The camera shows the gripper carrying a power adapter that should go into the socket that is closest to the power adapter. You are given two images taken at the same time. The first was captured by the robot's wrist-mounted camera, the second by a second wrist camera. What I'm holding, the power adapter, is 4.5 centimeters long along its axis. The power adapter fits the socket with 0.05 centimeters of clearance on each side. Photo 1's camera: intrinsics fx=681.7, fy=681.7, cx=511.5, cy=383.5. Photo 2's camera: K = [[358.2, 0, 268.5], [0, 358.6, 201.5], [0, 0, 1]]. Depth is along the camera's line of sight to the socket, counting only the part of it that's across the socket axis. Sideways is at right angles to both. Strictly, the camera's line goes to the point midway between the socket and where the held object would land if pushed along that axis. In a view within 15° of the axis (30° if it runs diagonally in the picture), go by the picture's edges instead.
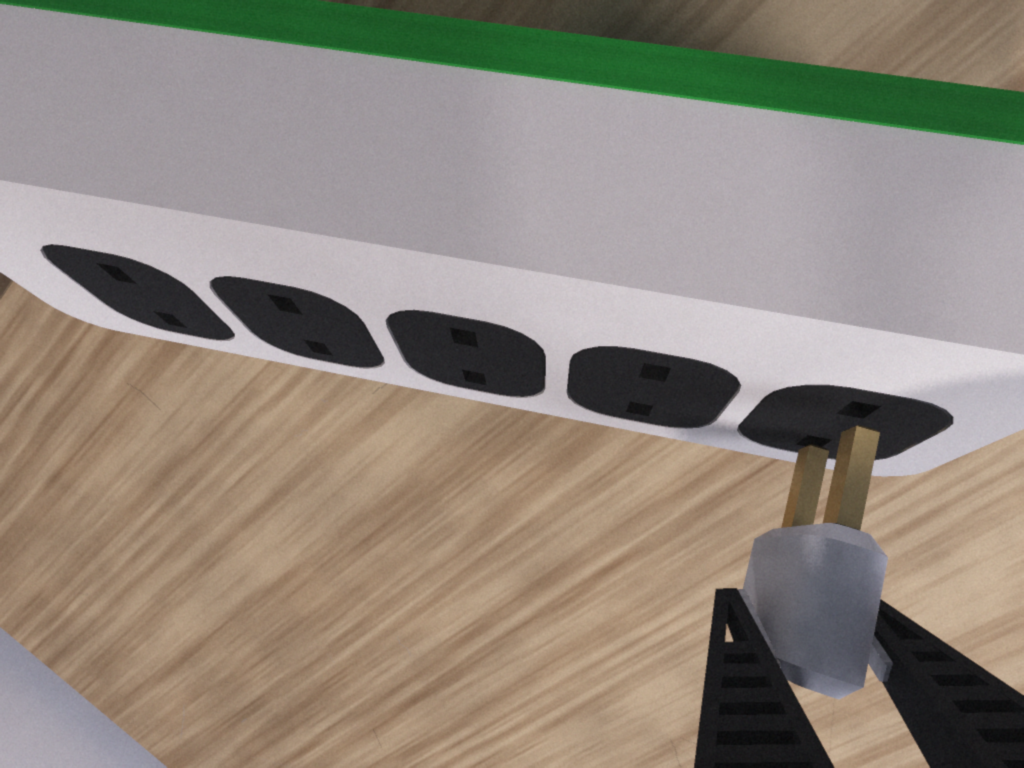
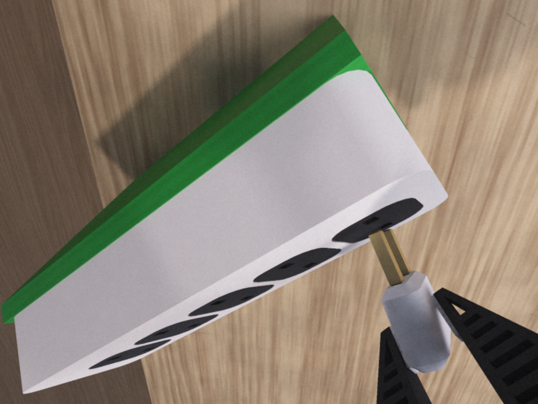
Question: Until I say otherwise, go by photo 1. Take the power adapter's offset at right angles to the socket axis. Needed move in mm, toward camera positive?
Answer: -2 mm
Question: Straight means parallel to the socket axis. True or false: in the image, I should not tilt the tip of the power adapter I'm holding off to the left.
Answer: False
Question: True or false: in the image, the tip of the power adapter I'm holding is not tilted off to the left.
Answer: True
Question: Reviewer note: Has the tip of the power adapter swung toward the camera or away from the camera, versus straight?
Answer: The tip has swung 4.0° toward the camera.
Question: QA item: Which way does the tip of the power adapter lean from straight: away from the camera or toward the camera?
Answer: The tip leans 4.0° toward the camera.
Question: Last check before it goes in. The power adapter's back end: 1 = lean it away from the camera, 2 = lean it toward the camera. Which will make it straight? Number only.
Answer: 2
